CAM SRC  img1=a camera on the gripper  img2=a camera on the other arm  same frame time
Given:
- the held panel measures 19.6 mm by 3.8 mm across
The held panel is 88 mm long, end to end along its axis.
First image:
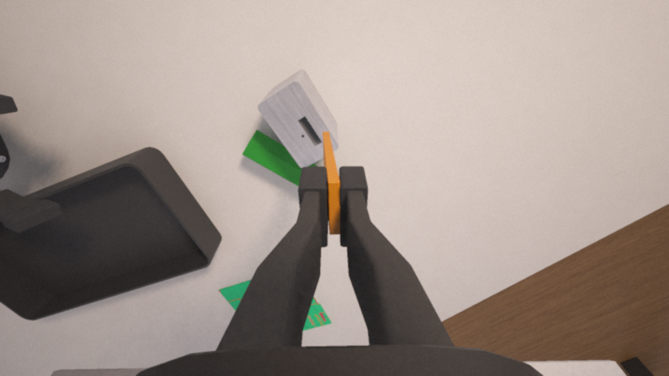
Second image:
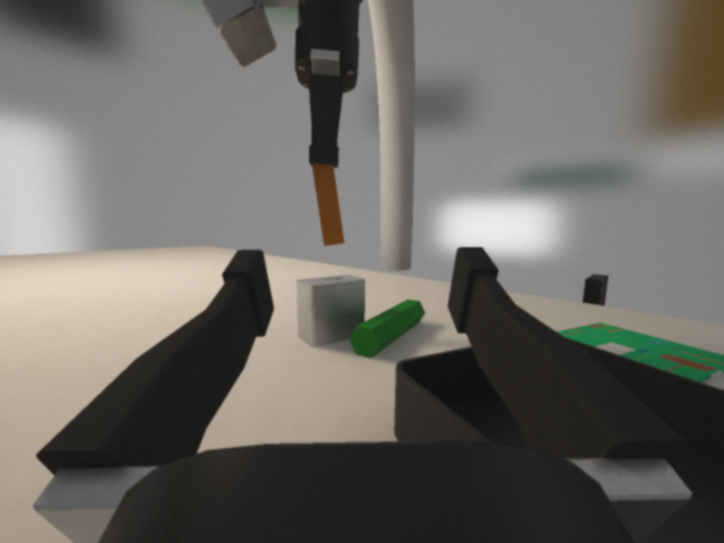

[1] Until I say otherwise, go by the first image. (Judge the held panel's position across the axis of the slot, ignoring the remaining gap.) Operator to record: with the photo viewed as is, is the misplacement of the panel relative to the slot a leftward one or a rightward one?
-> Rightward
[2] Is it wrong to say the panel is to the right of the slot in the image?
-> No
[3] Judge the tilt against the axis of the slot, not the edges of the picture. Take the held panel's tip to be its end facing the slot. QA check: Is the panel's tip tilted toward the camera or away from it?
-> The tip is tilted 9° away from the camera.
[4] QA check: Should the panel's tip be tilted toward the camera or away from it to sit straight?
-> The tip should be tilted 9° toward the camera.
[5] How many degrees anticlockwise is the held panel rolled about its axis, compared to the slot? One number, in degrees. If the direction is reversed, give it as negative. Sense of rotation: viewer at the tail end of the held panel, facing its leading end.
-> -30
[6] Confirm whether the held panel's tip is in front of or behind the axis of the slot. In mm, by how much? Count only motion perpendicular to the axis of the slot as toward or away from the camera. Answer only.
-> In front, 1.8 mm
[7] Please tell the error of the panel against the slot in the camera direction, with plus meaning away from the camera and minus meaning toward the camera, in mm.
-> -1.8 mm
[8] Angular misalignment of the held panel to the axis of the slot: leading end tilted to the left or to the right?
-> Left
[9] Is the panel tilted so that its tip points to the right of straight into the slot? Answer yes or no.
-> no
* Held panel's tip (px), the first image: [326, 147]
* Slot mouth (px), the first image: [310, 131]
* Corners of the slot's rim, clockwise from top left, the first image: [297, 120], [305, 116], [322, 142], [315, 146]
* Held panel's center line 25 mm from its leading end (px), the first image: [327, 158]
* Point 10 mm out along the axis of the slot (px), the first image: [309, 136]
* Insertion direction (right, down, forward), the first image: [-0.01, -0.49, 0.87]
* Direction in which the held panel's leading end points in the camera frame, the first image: [-0.06, -0.36, 0.93]
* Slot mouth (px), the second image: [334, 278]
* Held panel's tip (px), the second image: [334, 244]
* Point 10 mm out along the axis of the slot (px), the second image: [334, 267]
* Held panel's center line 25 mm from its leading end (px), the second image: [330, 218]
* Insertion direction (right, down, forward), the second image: [-0.01, 0.99, 0.16]
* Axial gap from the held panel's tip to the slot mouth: 30.0 mm
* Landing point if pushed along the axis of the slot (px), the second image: [334, 276]
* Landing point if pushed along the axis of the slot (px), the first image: [326, 131]
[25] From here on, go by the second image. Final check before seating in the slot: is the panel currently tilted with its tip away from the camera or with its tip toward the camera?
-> It is tilted with its tip 3° toward the camera.
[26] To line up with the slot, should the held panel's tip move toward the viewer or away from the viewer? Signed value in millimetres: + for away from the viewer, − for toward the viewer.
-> -11.6
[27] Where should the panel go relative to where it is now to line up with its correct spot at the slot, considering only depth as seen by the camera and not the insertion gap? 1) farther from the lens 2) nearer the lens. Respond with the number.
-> 2
